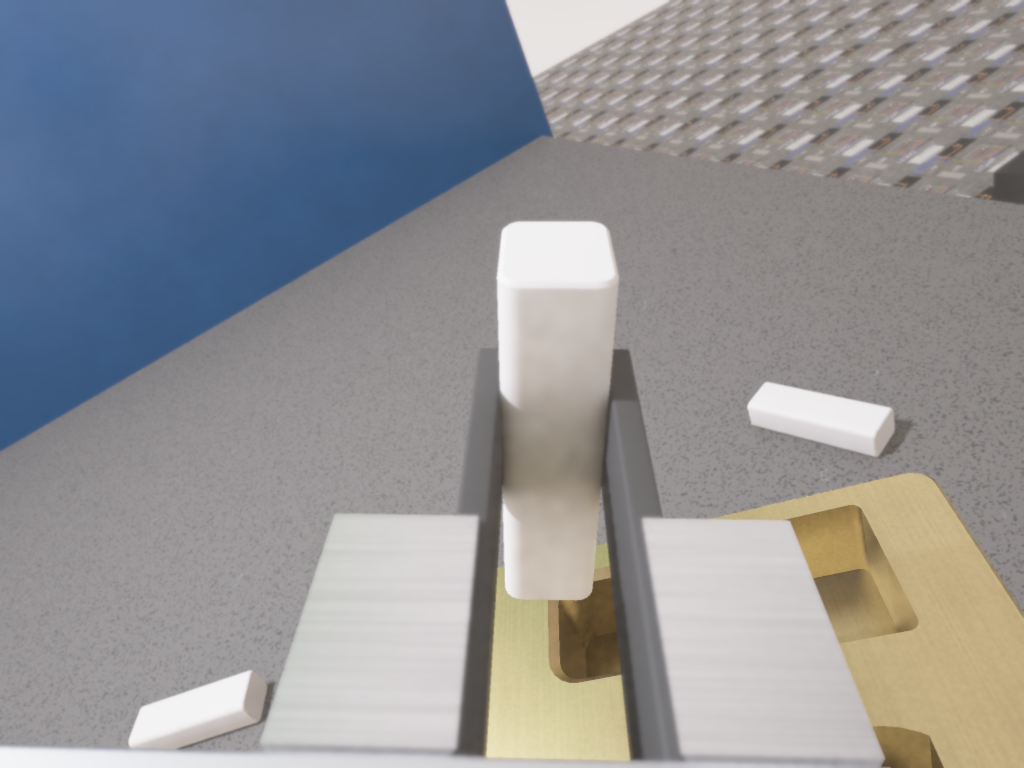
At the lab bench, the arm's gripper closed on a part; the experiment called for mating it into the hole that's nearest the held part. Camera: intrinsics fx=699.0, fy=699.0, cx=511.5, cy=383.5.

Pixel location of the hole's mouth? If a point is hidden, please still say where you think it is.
(596, 620)
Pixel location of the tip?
(548, 556)
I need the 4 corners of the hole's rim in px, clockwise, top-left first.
(555, 584), (632, 567), (645, 661), (557, 678)
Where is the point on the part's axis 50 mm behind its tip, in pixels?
(556, 265)
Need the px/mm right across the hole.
5.3
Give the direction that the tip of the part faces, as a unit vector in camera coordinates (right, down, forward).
[0.01, 0.82, 0.57]
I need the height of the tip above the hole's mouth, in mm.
28 mm
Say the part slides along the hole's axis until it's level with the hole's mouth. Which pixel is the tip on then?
(601, 654)
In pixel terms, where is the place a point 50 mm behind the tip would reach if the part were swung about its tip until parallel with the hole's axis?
(407, 293)
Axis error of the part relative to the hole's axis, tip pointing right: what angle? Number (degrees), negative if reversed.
-20
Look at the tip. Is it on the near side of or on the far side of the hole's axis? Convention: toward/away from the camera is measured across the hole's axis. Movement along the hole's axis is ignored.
Near side
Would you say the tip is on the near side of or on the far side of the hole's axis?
Near side
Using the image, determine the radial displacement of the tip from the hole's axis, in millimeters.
7 mm
